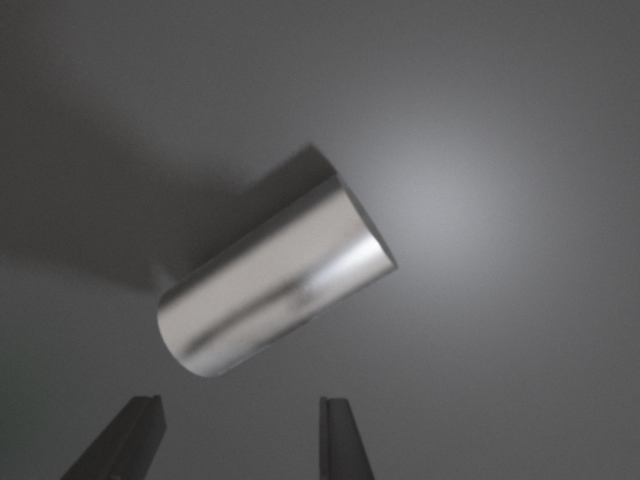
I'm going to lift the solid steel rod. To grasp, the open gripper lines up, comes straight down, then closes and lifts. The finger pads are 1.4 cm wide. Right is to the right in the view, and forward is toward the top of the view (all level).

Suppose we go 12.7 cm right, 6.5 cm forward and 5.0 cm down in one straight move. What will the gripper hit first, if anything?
The solid steel rod
